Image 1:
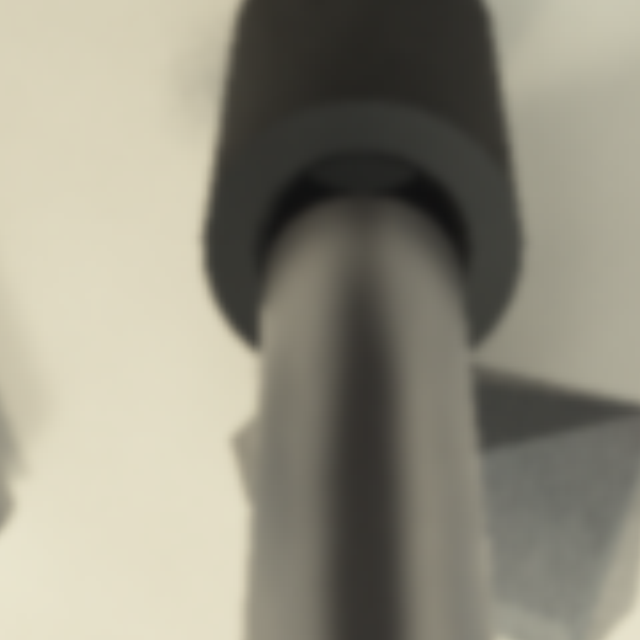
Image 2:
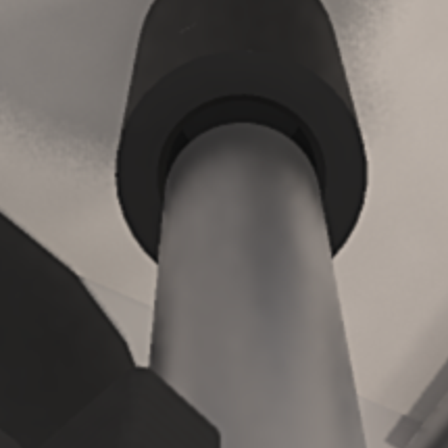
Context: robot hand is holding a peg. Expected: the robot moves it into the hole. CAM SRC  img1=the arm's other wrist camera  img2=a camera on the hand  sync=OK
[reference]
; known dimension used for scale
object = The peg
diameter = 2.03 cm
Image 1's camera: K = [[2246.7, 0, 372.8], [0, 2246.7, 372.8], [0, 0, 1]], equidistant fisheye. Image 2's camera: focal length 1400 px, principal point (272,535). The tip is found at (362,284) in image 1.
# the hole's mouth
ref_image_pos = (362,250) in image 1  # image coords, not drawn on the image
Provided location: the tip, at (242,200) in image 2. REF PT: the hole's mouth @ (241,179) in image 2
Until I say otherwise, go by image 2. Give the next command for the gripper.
It's lined up and straight, so guide it straight in.
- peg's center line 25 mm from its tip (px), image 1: (364,409)
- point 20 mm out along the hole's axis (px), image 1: (362,340)
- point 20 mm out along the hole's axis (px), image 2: (243,234)
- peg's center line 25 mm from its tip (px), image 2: (245,273)
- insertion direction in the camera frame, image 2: [-0.03, -0.55, 0.83]
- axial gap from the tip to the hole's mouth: 8 mm
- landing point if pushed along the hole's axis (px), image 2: (241,179)
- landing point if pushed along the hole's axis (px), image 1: (362,250)
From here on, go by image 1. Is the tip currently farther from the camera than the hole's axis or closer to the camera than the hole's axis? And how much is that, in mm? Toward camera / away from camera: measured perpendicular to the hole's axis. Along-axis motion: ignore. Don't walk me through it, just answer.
0 mm
